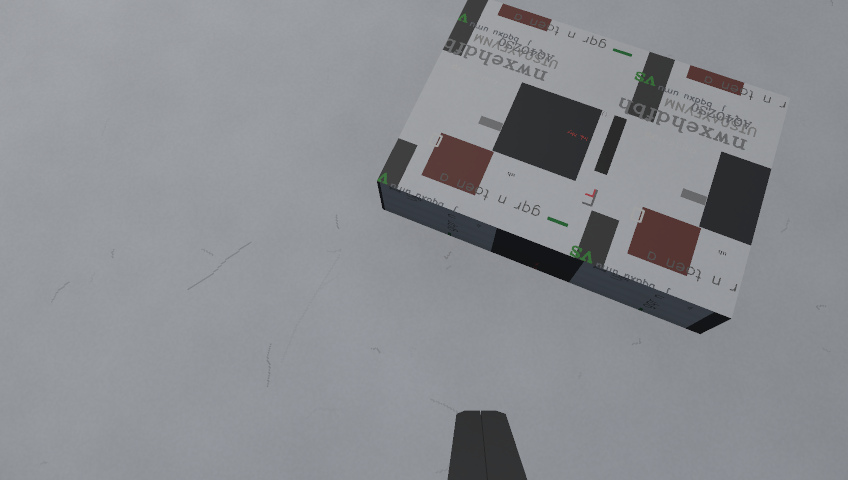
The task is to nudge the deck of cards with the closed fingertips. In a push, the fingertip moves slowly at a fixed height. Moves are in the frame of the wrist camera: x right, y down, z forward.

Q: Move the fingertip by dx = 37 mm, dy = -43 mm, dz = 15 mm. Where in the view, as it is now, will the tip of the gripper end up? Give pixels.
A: (626, 224)

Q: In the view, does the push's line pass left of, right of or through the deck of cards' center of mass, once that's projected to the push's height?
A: Right of it

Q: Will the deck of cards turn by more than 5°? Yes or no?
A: Yes
